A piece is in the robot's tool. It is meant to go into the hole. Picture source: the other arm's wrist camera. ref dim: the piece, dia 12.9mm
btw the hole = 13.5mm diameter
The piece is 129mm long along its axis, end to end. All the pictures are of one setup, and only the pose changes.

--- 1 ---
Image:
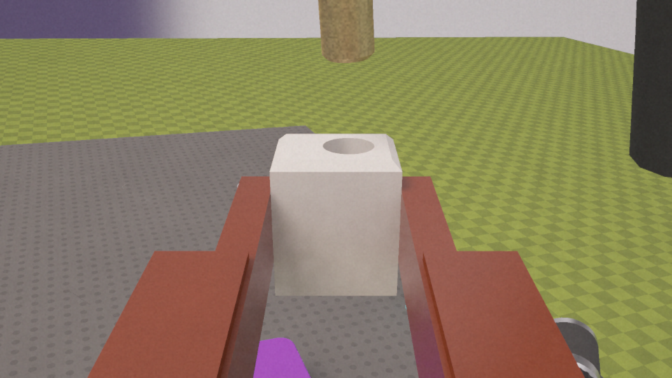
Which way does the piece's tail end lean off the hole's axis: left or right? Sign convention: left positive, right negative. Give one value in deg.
3.5

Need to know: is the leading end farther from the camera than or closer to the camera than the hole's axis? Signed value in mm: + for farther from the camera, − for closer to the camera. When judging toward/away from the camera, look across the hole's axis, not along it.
0.1

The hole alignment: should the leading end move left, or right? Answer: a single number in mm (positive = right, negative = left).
0.2

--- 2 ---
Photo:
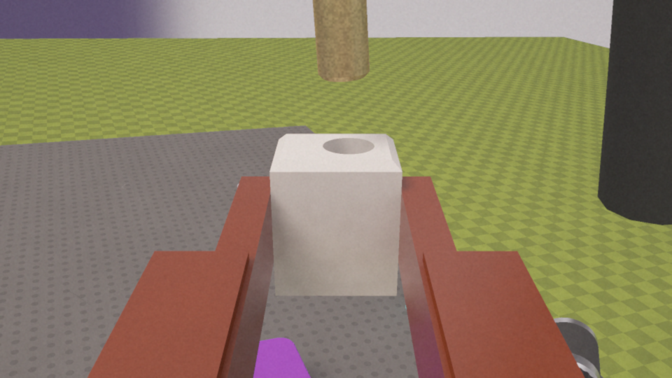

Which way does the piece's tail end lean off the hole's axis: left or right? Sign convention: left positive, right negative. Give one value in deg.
3.7

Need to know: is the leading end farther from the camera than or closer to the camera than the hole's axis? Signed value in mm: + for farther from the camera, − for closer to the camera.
1.3

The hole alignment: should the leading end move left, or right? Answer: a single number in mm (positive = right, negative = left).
1.2

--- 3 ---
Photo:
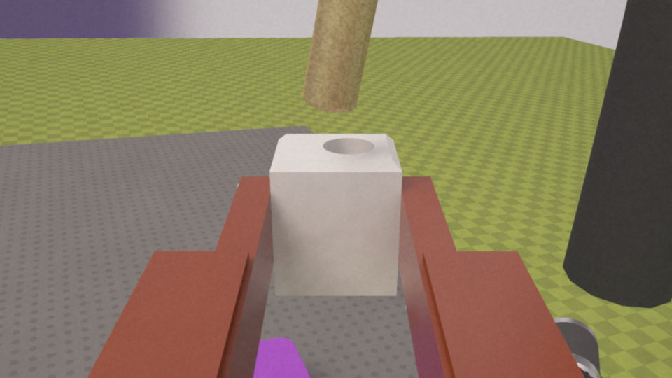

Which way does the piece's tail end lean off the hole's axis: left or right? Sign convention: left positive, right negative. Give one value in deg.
-10.8

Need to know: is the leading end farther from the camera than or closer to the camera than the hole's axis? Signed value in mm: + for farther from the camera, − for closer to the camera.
-10.7

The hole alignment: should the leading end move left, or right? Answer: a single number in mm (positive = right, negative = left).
5.0

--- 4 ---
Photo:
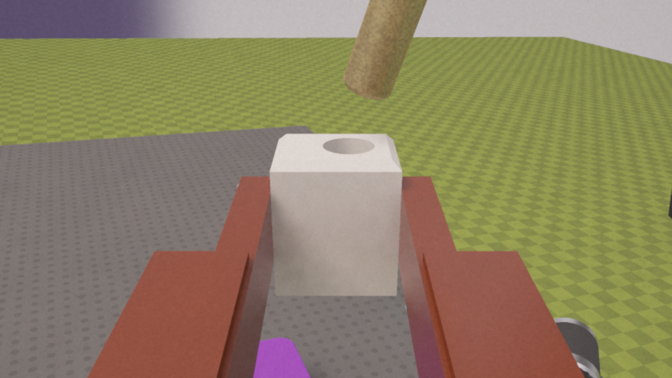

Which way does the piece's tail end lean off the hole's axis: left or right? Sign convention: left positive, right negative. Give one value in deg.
-18.4

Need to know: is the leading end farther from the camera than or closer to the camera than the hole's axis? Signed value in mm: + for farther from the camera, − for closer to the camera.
3.7

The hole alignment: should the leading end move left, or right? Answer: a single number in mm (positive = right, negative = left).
-4.1

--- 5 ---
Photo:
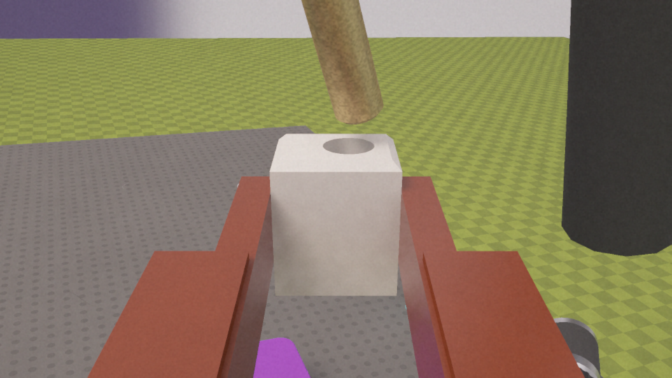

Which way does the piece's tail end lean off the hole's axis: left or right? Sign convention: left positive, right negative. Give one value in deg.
14.1

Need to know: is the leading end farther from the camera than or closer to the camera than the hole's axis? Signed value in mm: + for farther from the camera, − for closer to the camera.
3.9

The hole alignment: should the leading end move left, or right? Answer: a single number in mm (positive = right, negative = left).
-3.0

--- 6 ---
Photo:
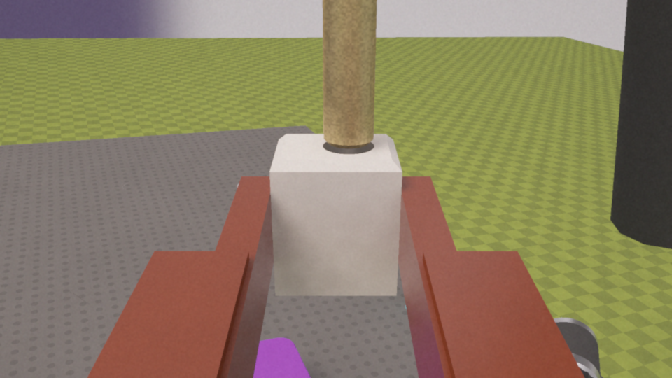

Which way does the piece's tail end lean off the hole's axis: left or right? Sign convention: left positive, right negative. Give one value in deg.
0.0

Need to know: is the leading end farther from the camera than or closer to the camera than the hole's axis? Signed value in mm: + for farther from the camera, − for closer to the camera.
0.0

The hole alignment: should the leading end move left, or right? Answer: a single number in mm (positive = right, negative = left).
0.0

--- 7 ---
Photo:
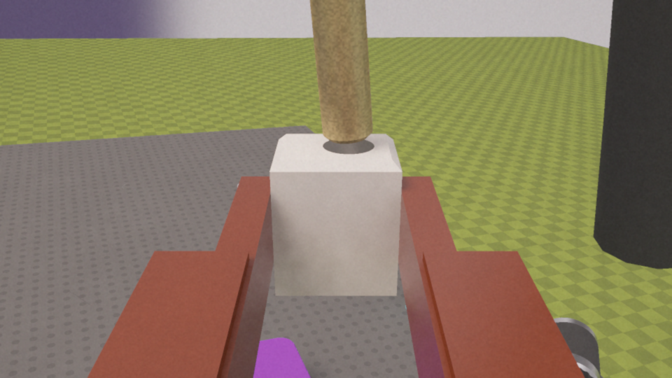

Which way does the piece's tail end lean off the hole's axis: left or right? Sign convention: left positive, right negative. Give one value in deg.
4.6

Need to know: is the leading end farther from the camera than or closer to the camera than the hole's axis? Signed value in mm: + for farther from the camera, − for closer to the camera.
-0.2

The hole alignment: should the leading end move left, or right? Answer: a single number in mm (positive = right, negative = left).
0.1
